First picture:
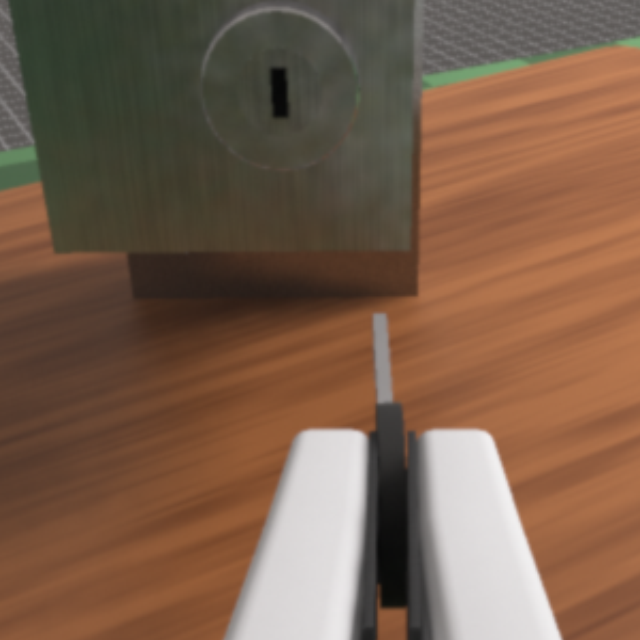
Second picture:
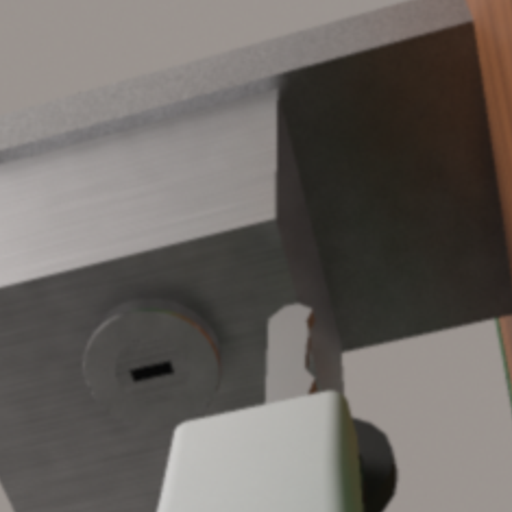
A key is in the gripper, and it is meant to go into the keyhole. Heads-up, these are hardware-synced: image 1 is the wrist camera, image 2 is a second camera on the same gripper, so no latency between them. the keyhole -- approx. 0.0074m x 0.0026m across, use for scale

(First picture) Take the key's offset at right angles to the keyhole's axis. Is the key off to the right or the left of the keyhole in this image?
The right
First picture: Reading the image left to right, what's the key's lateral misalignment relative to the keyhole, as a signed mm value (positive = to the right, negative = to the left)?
+18.5 mm
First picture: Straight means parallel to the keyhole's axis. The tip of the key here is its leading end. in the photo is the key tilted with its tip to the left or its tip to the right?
left
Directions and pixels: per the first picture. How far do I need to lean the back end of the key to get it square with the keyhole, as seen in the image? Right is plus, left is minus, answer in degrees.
-2°
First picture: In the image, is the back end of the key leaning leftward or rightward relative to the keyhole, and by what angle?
Rightward, 2°
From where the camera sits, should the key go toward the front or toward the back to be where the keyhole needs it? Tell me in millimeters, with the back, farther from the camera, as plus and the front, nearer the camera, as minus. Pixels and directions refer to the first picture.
-26.0 mm
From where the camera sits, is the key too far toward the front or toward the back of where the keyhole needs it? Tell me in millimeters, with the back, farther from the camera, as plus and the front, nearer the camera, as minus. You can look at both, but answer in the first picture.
+26.0 mm
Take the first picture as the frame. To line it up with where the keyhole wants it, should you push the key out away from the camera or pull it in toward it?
Pull in
